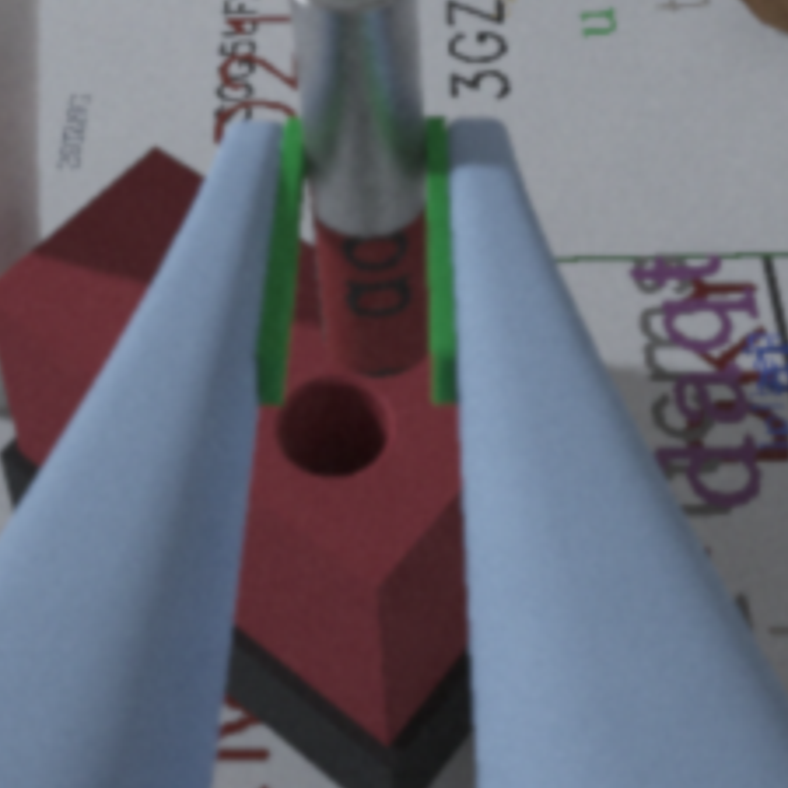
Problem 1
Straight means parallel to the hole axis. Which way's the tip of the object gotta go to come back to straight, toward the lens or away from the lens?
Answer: Away
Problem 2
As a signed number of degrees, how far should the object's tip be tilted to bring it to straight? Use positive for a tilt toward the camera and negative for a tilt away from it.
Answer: -2°
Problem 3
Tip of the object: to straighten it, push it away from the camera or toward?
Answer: Away
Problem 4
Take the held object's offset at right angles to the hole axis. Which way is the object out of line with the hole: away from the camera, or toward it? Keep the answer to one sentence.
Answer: It is out of line toward the camera.
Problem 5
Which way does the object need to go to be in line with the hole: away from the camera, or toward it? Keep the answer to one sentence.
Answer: It needs to go away from the camera.
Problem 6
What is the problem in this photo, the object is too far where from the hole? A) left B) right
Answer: B
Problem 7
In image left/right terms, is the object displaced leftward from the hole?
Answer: No
